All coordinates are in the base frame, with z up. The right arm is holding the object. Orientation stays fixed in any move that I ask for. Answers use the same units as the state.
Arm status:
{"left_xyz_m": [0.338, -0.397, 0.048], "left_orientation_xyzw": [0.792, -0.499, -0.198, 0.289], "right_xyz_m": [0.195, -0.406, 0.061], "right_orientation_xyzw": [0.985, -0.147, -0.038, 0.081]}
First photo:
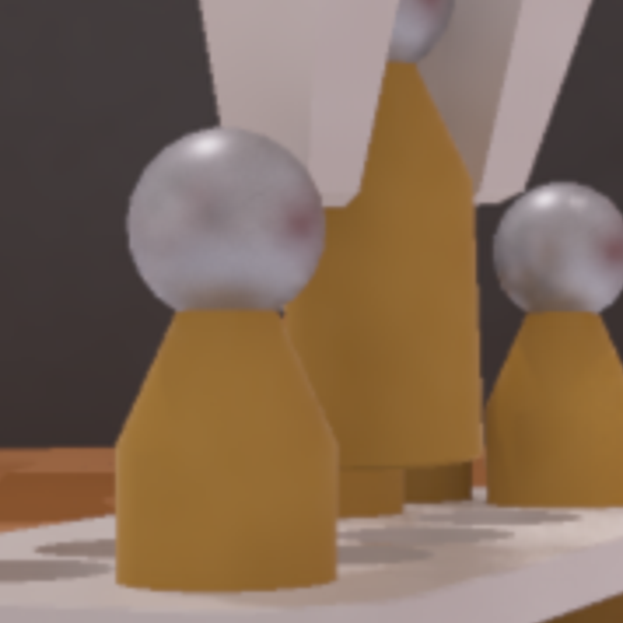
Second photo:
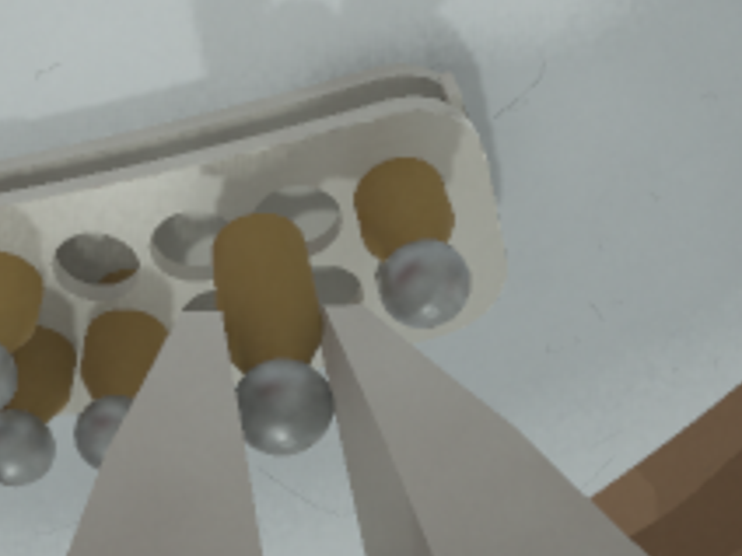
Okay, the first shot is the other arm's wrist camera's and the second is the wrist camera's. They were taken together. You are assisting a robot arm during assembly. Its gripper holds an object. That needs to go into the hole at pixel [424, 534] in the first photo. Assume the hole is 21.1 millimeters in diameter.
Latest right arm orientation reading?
[0.985, -0.147, -0.038, 0.081]
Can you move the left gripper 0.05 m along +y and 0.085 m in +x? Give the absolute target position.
[0.423, -0.347, 0.048]
